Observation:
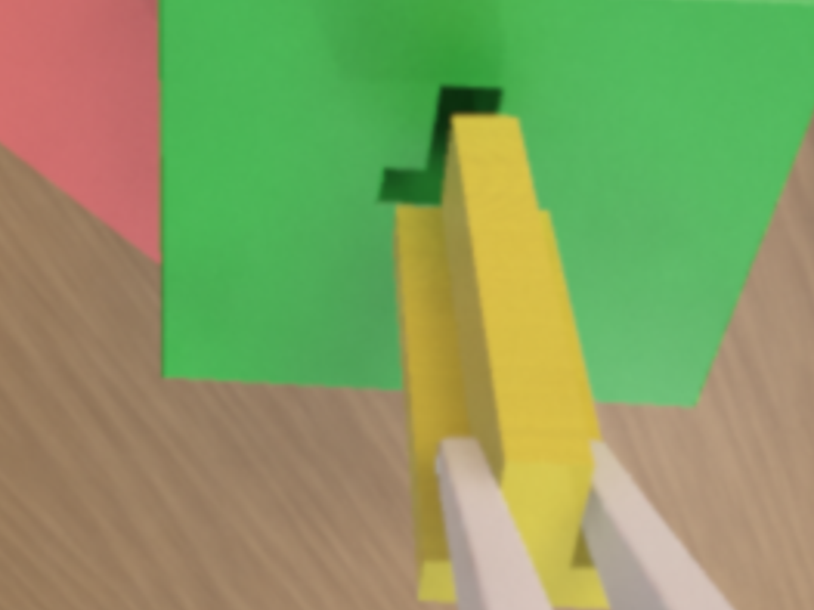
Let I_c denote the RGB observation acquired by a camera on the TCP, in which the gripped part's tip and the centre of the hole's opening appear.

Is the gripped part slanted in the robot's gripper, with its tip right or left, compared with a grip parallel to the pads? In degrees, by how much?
Right, 3°
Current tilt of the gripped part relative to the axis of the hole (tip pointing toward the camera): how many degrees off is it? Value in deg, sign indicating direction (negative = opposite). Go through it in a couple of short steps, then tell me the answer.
Tip at (475, 183)
50 mm back along its center line: (507, 377)
If it were straight, that would be at (505, 396)
The difference has a component of 17.8 px toward the camera
At about 4.82 px/mm, that's 17.8 / 4.82 = 3.7 mm
Its back end leans asin(3.7 / 50) = 4° that way, so its tip points away from the camera
Answer: -4
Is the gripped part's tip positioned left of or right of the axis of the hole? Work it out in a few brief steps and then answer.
Tip at (475, 183), hole at (459, 150)
Gap along the axis ≈ 13.7 mm
Pushed straight in, it lands at (468, 136)
Its miss has a component of 10.9 px right
Scale that way ≈ 5.7 px/mm
Offset = 10.9 / 5.7 = 1.9 mm
Answer: Right
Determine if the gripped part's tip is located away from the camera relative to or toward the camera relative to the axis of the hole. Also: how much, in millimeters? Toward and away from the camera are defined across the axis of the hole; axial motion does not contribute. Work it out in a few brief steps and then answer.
Tip at (475, 183), hole at (459, 150)
Gap along the axis ≈ 13.7 mm
Pushed straight in, it lands at (468, 136)
Its miss has a component of 12.5 px toward the camera
Scale that way ≈ 4.53 px/mm
Offset = 12.5 / 4.53 = 2.8 mm
Answer: Toward, 2.8 mm
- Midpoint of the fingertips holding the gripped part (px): (518, 450)
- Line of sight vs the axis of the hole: 37°
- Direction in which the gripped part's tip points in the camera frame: [0.06, -0.63, 0.77]
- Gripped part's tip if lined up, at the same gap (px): (466, 197)
